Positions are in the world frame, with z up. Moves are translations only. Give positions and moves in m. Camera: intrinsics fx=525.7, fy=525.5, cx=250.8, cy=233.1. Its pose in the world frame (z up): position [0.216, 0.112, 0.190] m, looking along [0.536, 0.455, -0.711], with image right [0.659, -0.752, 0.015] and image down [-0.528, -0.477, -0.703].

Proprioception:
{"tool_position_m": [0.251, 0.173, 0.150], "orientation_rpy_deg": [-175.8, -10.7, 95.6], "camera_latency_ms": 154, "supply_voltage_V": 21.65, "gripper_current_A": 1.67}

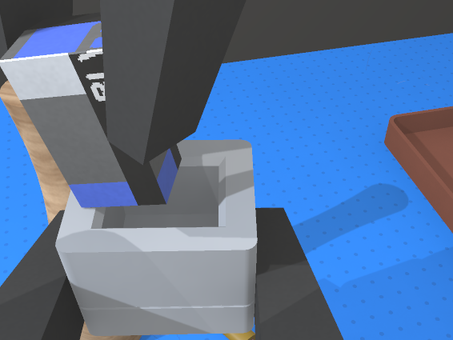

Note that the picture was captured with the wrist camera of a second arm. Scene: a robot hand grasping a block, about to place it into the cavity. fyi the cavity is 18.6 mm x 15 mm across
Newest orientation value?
[-175.8, -10.7, 95.6]

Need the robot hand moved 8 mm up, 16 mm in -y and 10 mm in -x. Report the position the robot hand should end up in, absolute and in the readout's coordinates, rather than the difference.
[0.241, 0.157, 0.158]

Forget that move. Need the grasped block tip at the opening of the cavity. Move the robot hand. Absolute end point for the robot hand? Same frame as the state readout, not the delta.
[0.254, 0.170, 0.148]
